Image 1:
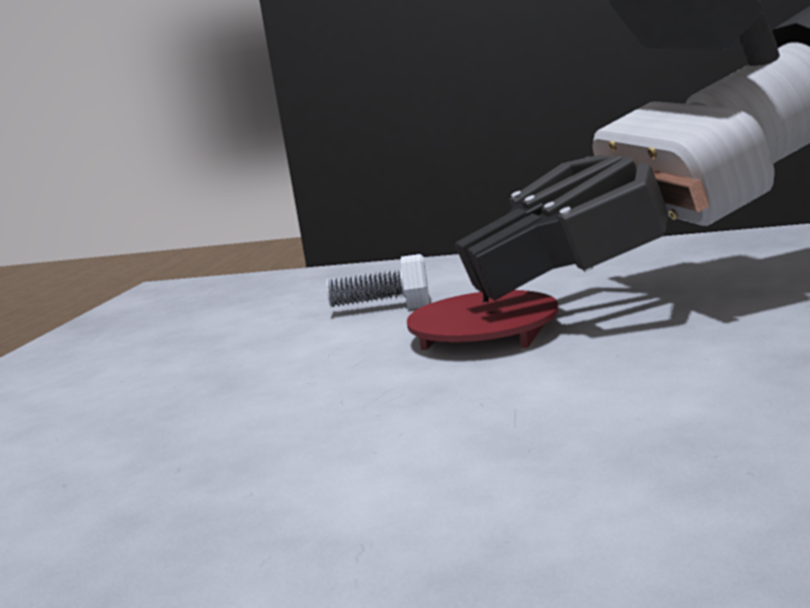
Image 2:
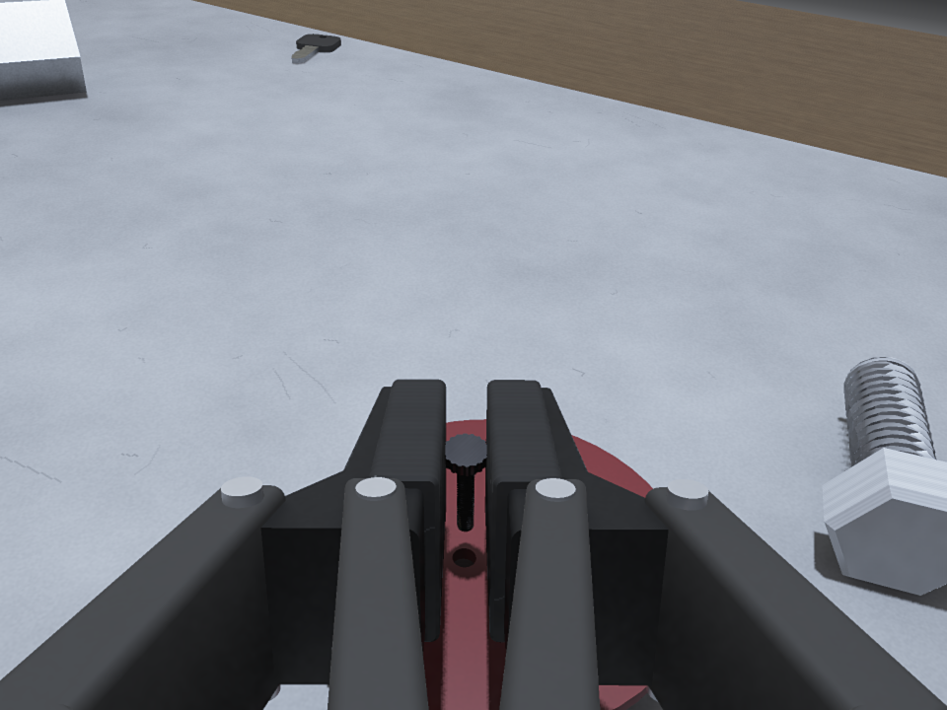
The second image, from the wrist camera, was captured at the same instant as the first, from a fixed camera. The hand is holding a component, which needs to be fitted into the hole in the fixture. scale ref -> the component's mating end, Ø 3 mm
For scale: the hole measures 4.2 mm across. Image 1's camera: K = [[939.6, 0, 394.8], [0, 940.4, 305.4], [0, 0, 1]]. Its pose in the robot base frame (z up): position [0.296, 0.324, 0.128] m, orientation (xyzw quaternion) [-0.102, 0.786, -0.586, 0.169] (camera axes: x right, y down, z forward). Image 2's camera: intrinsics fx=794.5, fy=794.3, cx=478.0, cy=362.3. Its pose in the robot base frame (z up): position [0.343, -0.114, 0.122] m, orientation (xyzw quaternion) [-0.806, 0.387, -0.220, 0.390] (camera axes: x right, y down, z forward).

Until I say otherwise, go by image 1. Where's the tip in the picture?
(485, 301)

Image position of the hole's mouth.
(492, 312)

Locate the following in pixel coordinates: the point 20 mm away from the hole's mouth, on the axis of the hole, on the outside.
(487, 269)

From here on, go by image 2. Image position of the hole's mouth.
(464, 557)

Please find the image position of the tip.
(465, 525)

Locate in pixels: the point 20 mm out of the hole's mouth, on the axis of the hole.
(469, 475)

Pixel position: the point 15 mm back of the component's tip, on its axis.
(465, 466)

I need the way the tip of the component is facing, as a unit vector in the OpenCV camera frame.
[-0.02, 0.76, 0.65]

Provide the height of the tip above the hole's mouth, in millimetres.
5.6 mm

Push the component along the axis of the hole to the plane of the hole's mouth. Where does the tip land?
(464, 546)

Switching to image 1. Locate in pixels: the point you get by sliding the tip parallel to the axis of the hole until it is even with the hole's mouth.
(487, 313)

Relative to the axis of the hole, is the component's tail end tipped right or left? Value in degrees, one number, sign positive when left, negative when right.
-4.2

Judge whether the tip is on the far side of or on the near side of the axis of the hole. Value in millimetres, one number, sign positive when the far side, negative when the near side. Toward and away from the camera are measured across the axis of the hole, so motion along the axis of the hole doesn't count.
-0.9

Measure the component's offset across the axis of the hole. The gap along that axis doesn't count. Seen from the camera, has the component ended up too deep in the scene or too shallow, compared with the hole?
Too shallow

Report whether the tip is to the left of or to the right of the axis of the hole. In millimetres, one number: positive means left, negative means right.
2.2

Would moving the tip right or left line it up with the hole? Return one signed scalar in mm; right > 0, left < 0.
2.2

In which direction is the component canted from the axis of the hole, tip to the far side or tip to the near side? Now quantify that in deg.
far side, 0.8 deg

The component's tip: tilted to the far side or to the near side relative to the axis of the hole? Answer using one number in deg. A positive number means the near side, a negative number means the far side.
-0.8
